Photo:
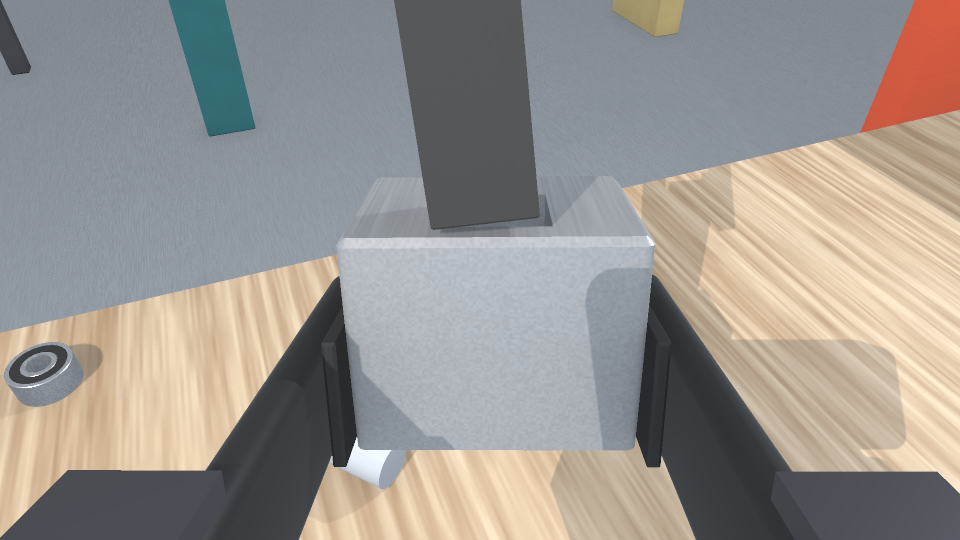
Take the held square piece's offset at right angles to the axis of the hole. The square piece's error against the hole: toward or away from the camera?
Toward

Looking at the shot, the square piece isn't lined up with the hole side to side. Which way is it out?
Left

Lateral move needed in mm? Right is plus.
2 mm

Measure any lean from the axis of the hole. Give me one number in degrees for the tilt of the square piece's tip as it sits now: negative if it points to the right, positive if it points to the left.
-6.1°
